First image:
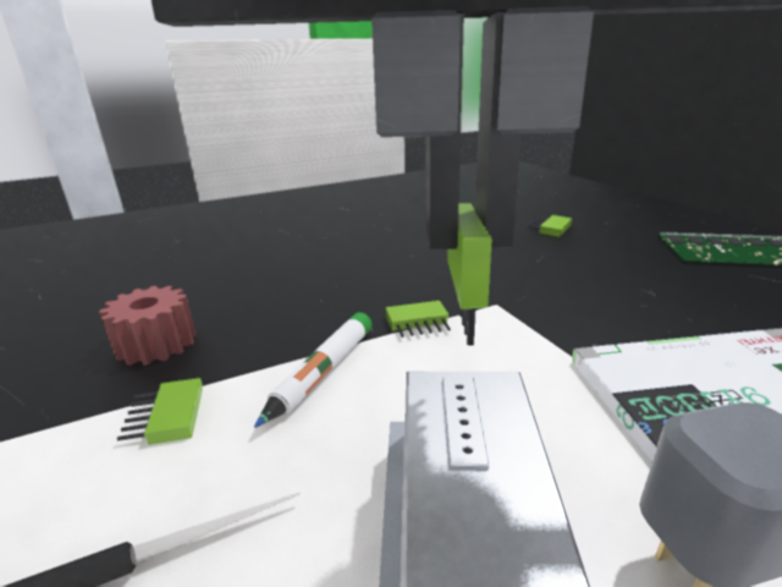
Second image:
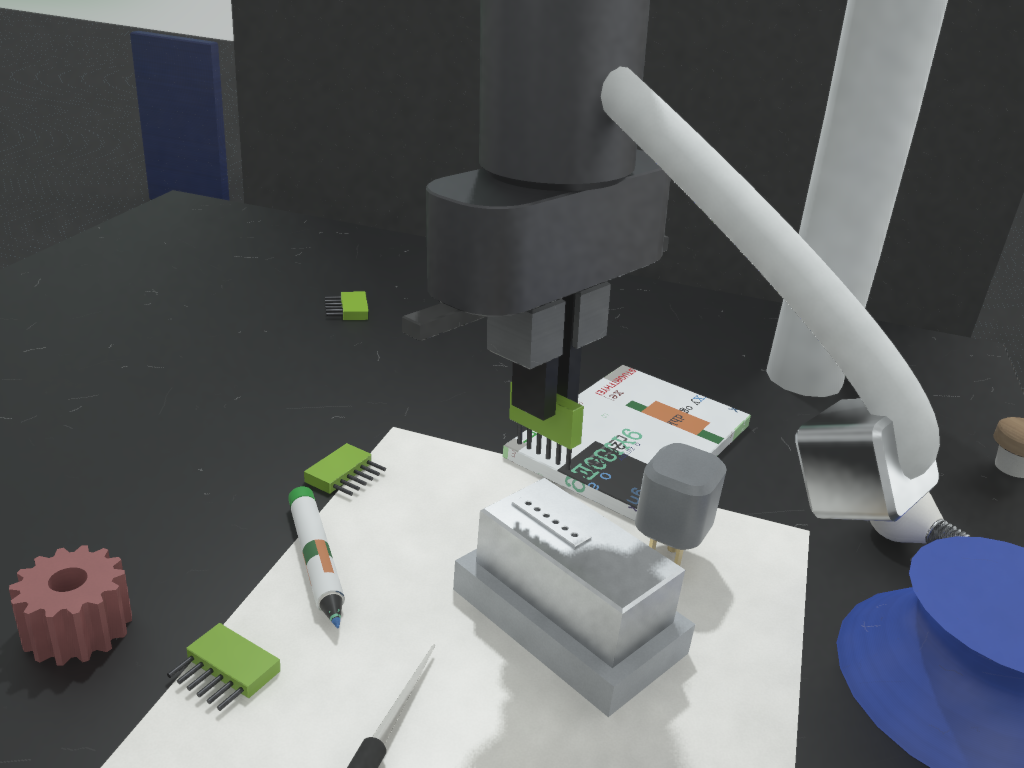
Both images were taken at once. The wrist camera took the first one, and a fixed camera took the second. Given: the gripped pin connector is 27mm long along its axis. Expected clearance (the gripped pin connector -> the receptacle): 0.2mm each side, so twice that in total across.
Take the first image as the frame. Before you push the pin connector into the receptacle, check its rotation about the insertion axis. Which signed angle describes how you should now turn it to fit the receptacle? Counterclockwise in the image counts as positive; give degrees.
-1.5°
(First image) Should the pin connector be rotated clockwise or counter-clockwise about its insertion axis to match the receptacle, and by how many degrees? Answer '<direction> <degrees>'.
clockwise 1.5
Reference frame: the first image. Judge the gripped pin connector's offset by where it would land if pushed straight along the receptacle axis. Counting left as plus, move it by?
-1 mm
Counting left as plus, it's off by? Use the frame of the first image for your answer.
1 mm
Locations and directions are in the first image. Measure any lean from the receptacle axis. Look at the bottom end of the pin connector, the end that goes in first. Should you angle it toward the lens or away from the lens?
away
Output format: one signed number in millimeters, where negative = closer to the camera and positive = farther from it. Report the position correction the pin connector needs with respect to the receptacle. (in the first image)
-7
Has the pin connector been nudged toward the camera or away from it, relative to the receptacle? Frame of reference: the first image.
Away from it
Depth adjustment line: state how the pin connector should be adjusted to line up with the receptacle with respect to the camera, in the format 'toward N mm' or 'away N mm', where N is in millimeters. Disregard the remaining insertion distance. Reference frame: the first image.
toward 7 mm
